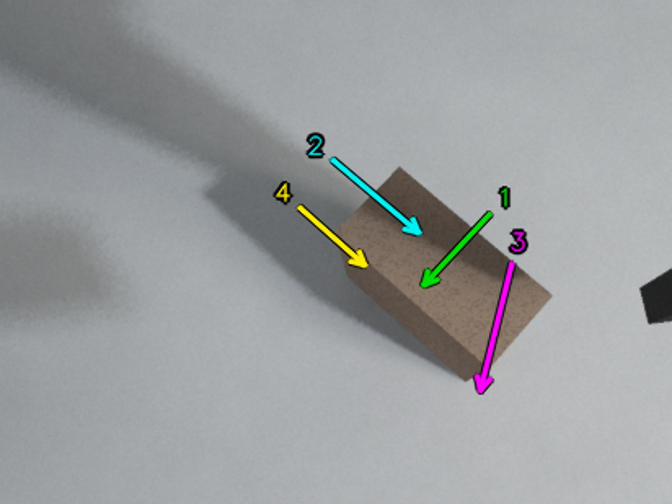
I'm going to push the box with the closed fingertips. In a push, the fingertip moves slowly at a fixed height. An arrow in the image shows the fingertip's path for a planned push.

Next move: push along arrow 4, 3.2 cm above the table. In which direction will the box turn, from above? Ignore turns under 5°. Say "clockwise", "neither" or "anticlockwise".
anticlockwise
